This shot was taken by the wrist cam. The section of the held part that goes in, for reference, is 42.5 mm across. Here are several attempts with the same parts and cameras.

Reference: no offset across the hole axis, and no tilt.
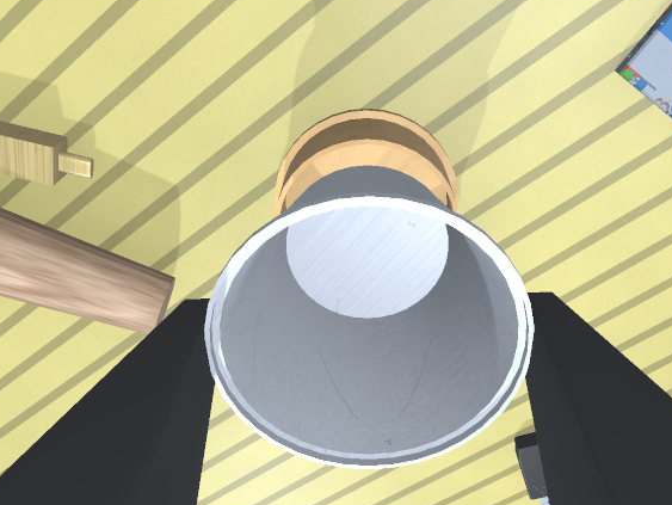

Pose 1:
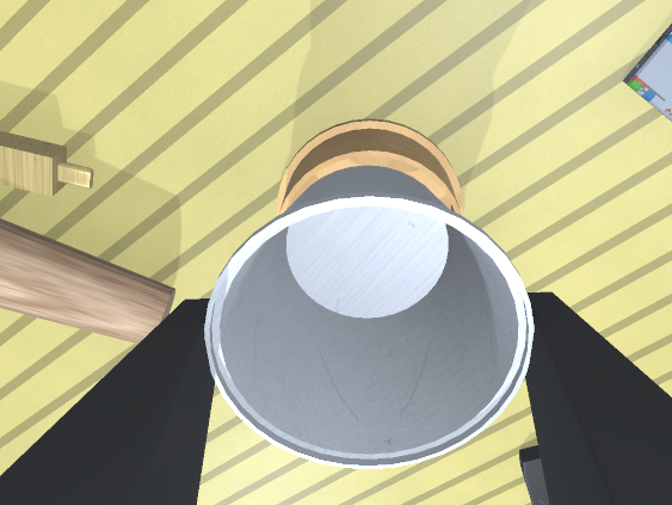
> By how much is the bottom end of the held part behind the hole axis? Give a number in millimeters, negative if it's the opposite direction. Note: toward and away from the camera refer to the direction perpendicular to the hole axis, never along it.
-2
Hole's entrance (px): (370, 243)
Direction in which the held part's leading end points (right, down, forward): [0.00, -0.54, 0.84]

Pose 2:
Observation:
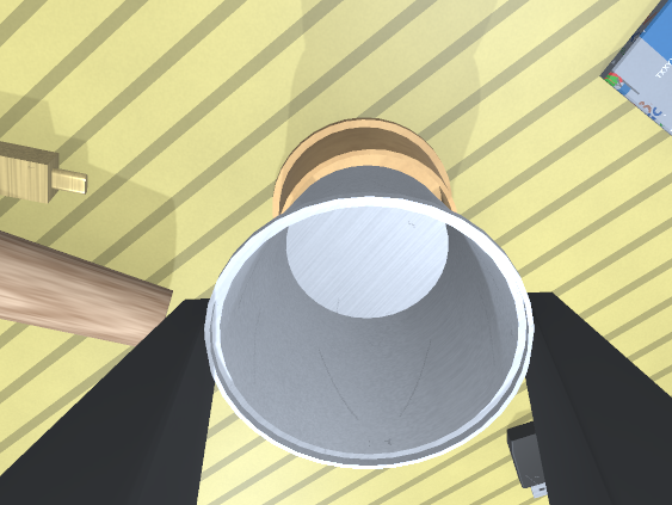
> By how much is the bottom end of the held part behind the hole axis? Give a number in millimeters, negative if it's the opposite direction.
-3
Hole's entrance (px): (369, 238)
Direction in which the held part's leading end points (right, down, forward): [0.00, -0.54, 0.84]

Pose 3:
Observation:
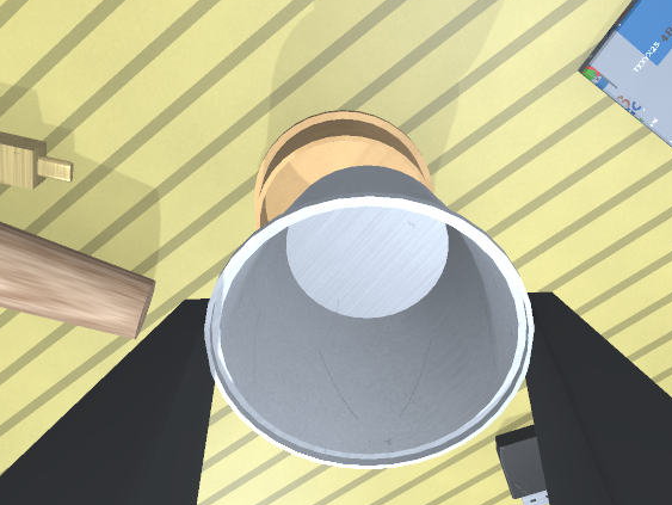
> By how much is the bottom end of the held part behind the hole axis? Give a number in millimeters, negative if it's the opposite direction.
+1
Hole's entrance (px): (346, 227)
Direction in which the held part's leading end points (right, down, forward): [0.00, -0.54, 0.84]

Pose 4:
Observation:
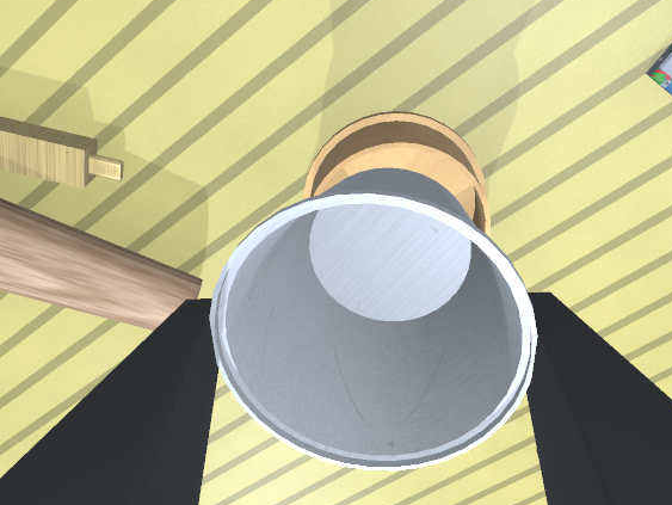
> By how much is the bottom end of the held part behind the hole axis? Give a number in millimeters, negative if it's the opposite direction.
0
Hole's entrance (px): (397, 234)
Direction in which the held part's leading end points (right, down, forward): [0.12, -0.52, 0.85]

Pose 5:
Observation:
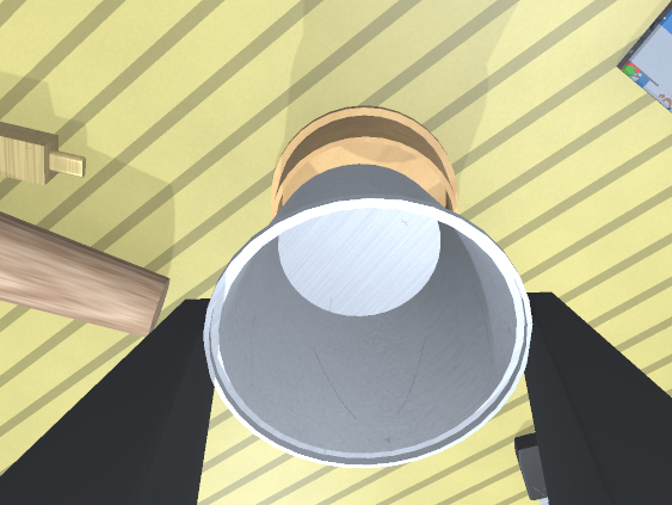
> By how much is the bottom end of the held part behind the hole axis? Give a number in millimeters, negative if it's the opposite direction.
+1
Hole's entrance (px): (365, 230)
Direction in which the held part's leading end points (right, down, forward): [-0.05, -0.55, 0.84]

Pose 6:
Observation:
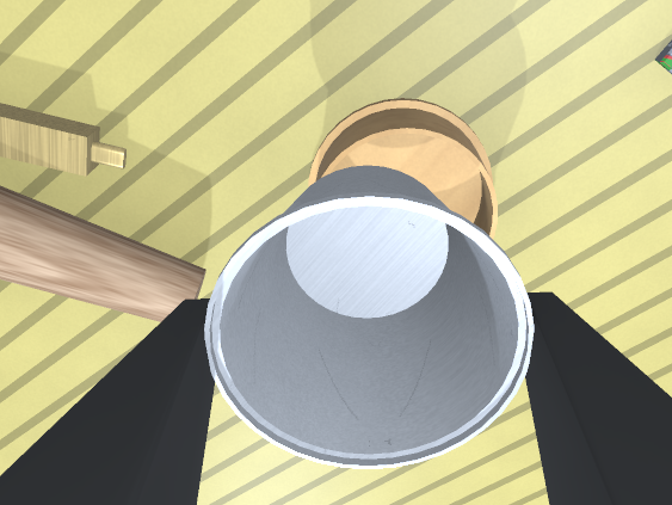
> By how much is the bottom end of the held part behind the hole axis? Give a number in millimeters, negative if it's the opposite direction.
+2
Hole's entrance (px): (404, 221)
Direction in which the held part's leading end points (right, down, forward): [0.00, -0.54, 0.84]

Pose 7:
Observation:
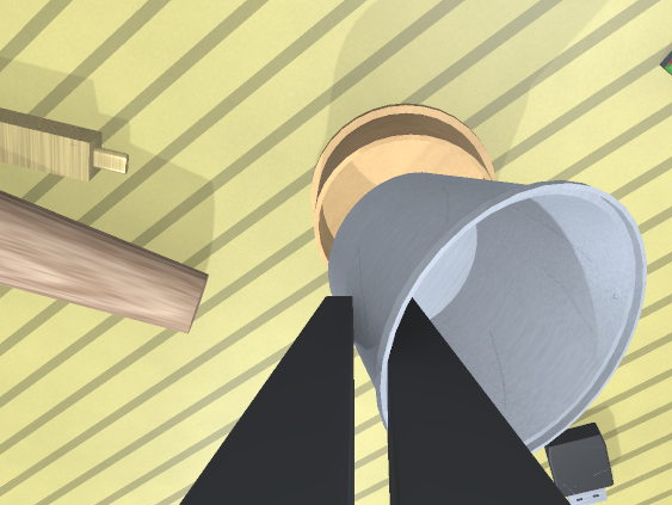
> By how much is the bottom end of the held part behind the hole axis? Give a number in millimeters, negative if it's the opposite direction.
+2
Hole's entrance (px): (407, 227)
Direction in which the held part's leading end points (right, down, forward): [-0.45, -0.44, 0.78]
